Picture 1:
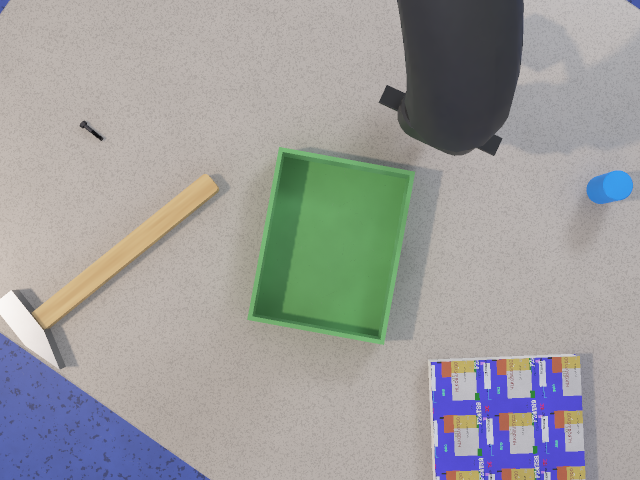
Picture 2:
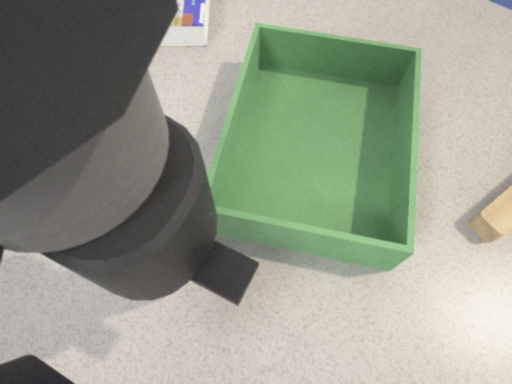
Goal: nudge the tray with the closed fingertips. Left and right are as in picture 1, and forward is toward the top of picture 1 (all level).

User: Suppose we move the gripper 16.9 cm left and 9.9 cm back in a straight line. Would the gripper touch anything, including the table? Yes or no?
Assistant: Yes
